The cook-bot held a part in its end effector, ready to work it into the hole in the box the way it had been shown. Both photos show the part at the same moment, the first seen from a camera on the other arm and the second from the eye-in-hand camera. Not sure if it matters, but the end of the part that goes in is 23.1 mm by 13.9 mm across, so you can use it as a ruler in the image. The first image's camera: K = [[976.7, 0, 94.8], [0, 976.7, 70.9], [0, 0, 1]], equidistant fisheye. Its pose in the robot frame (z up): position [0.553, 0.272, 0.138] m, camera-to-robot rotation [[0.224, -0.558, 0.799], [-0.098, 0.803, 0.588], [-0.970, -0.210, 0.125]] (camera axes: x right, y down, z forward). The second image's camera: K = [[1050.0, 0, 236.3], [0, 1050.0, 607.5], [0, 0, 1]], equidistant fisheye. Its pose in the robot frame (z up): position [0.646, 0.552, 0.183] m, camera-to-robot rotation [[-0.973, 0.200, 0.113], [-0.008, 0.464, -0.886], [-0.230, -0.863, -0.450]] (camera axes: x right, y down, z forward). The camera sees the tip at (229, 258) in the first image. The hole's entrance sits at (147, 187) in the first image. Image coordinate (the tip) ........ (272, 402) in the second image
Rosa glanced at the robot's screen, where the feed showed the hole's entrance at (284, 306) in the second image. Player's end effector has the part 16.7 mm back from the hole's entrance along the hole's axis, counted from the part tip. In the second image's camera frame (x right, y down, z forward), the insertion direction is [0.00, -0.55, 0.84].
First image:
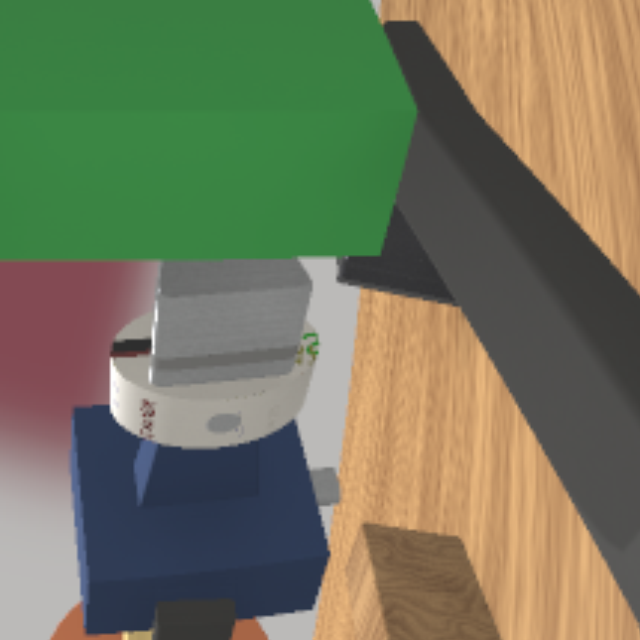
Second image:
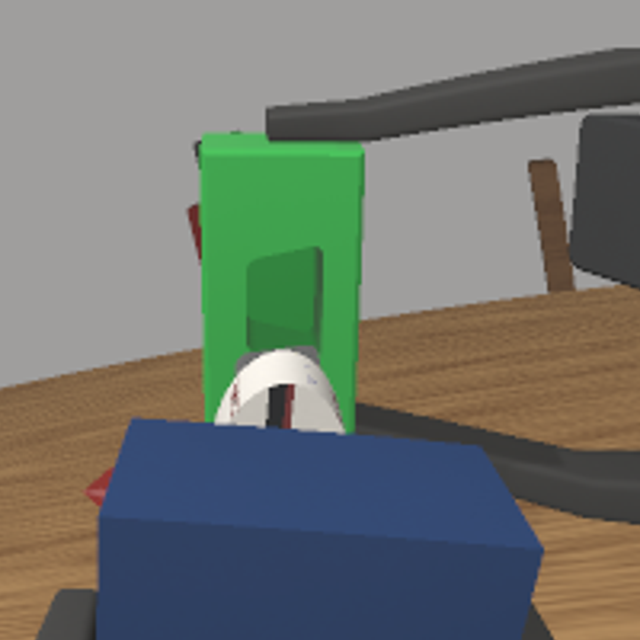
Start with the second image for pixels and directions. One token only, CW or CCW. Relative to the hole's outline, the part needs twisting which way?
CCW
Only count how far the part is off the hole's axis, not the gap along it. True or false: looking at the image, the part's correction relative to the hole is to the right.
True
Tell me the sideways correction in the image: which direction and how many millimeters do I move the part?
Right, 4.2 mm
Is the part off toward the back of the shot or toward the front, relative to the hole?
Toward the back
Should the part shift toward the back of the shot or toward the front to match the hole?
Toward the front
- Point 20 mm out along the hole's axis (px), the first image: (142, 288)
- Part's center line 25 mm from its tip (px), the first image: (214, 362)
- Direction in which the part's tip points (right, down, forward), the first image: [0.00, -0.81, -0.58]
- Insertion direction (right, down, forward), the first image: [0.00, -0.81, -0.58]
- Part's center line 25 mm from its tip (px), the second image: (277, 463)
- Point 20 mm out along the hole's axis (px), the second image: (289, 341)
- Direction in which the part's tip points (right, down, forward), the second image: [0.00, -0.55, 0.84]
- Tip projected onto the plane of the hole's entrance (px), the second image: (269, 369)
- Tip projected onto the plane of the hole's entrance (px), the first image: (240, 172)
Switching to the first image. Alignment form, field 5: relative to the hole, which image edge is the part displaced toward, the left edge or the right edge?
Right edge
